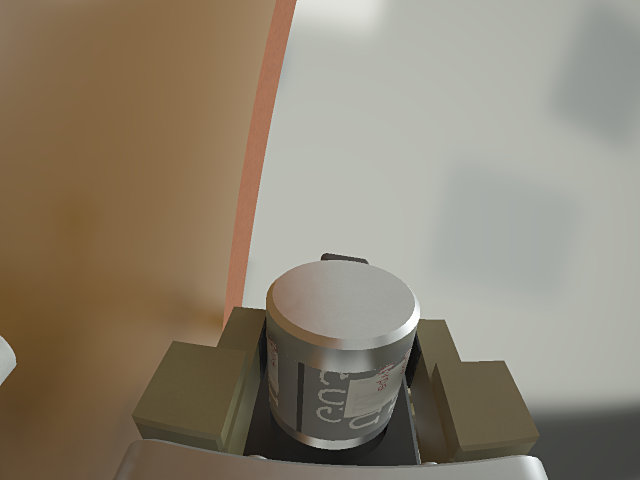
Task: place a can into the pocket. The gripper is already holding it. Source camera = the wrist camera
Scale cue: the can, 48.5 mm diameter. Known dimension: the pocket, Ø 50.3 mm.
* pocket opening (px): (329, 414)
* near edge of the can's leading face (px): (325, 447)
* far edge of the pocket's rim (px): (334, 373)
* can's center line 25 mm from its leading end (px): (336, 357)
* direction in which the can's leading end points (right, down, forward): [-0.05, 0.91, 0.41]
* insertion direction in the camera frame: [-0.05, 0.91, 0.41]
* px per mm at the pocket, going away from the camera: 1.8
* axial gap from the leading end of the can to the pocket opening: 12 mm
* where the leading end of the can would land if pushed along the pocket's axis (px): (329, 418)
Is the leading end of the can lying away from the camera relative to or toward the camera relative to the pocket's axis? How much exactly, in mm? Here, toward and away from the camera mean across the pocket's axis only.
toward, 2 mm
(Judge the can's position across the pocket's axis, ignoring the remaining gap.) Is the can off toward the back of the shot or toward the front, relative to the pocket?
Toward the front
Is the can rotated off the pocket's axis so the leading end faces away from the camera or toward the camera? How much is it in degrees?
toward, 0.4°
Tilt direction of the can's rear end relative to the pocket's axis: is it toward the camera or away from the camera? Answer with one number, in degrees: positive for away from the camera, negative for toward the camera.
0.4
